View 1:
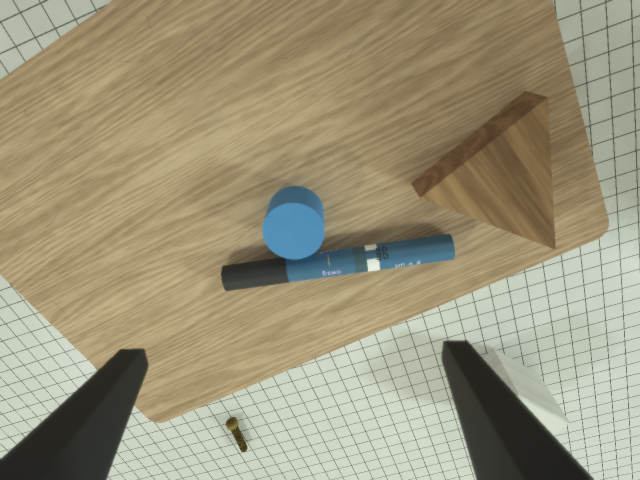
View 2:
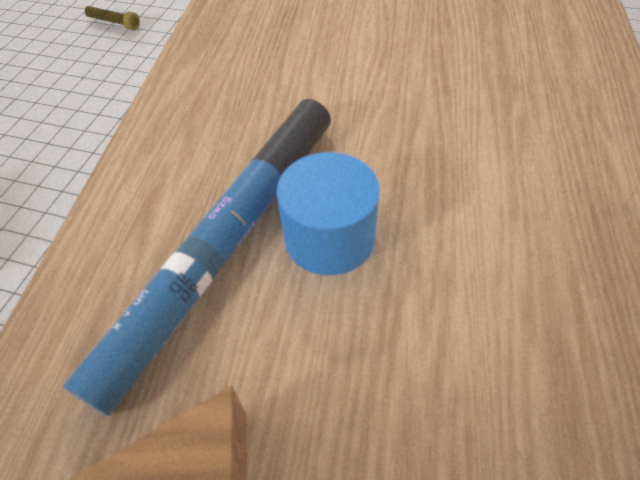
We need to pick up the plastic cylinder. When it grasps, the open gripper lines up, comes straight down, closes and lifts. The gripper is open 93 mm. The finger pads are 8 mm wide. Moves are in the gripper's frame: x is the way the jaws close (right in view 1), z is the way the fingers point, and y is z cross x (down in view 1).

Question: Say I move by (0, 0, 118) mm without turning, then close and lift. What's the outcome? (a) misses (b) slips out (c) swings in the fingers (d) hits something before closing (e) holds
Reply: e

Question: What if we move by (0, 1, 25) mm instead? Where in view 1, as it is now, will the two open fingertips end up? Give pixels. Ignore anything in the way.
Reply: (171, 311) and (423, 304)

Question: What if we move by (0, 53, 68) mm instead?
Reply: (216, 344) and (396, 340)

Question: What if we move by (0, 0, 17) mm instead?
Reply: (164, 323) and (429, 316)

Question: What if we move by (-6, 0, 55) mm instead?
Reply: (179, 268) and (394, 263)
